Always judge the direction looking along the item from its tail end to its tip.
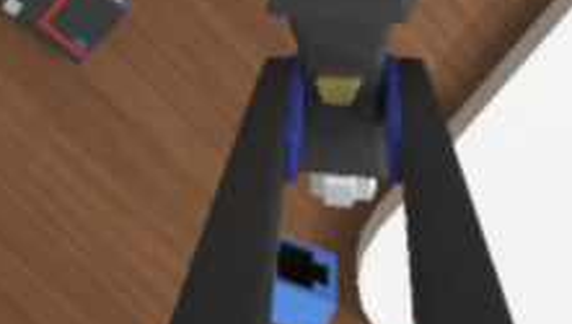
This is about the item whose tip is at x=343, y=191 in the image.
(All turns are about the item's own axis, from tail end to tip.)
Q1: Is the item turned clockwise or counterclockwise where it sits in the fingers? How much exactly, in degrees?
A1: 10° clockwise
